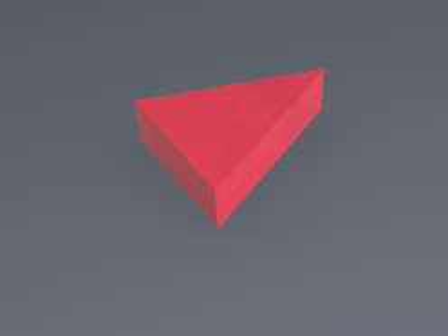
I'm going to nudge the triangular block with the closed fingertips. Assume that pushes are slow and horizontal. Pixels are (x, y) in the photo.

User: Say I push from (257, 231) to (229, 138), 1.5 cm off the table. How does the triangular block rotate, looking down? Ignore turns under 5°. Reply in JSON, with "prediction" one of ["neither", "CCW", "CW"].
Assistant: {"prediction": "CW"}
